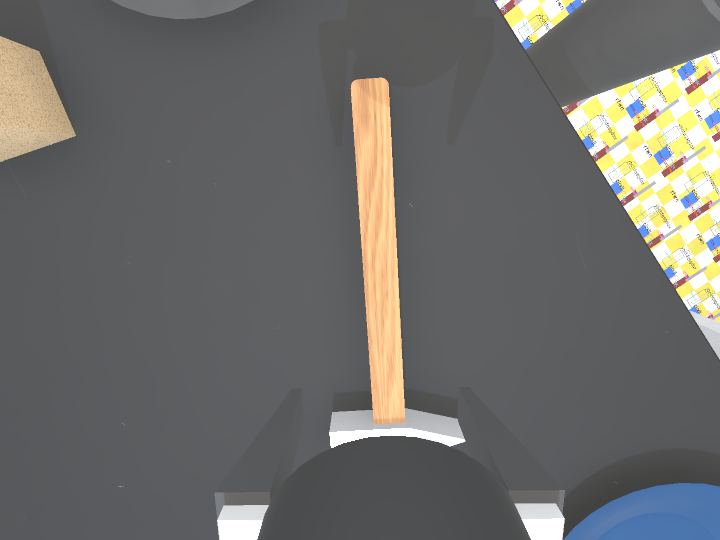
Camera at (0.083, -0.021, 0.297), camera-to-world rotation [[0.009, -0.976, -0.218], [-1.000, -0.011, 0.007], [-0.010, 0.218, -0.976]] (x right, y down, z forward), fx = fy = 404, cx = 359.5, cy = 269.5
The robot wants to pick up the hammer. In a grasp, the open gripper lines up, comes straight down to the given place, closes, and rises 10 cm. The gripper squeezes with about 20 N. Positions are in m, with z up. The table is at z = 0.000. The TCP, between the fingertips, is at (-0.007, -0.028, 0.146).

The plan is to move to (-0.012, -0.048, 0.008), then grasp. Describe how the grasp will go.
It swings in the fingers, since they grip too far from its center of mass.

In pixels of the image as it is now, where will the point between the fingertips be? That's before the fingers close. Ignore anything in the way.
(399, 310)
